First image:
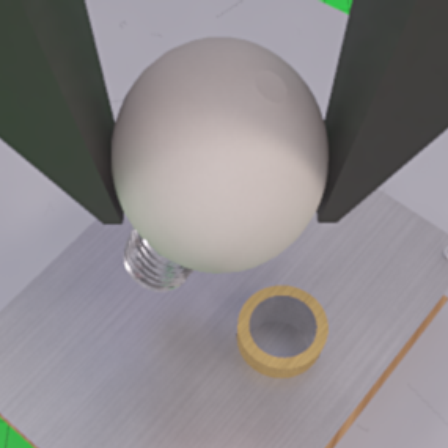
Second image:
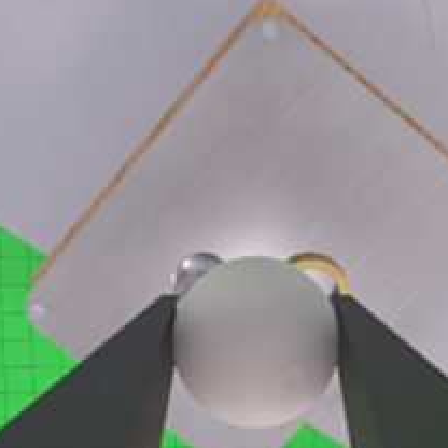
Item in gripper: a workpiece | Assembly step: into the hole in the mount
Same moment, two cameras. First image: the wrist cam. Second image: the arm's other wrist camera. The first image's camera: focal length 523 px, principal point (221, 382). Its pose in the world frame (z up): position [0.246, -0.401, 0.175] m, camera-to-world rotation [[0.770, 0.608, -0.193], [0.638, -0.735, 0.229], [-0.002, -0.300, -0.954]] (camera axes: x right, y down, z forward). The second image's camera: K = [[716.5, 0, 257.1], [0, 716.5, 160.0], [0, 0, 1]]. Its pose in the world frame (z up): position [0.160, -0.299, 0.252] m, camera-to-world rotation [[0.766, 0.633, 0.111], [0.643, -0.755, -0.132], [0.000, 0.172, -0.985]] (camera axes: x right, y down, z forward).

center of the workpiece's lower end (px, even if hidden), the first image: (156, 261)
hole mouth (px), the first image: (283, 325)
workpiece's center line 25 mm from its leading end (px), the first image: (192, 206)
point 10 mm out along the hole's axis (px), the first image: (287, 309)
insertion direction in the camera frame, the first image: [0.00, 0.30, 0.95]
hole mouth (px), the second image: (311, 298)
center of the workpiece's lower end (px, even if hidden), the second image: (199, 279)
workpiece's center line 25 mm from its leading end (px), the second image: (233, 315)
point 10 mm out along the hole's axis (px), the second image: (313, 311)
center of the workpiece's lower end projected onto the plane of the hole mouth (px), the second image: (203, 263)
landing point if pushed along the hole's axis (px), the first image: (162, 289)
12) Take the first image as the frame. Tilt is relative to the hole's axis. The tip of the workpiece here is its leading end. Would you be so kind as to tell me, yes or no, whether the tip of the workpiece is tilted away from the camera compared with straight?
Yes
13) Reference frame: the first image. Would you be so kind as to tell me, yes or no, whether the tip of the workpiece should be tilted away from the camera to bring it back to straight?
No
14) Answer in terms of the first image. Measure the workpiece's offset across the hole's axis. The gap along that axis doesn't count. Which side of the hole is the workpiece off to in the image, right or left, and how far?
Left, 32.2 mm
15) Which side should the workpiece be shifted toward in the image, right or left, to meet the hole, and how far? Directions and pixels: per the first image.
Right, 32.2 mm
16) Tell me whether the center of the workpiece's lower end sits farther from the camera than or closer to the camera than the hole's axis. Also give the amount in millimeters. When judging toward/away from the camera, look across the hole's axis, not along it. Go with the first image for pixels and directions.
10.8 mm farther
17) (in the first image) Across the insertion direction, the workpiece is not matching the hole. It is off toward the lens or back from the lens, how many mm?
Back from the lens, 10.8 mm.
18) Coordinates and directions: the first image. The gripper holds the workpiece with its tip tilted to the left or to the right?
The tip is tilted to the left.
